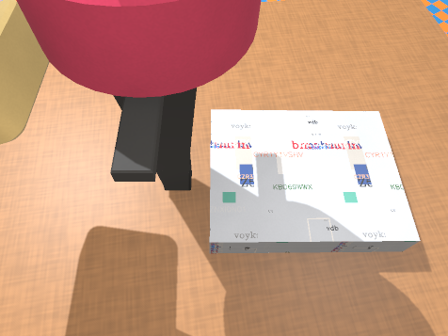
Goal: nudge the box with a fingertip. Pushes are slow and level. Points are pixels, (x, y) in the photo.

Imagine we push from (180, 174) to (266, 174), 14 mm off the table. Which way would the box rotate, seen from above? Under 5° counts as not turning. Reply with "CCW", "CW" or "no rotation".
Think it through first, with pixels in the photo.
In the photo, it goes mostly right.
The center of mass is at (301, 176).
The push's line passes through the center of mass.
Pushing right, through the center of mass, slides it with almost no turn.
Answer: no rotation
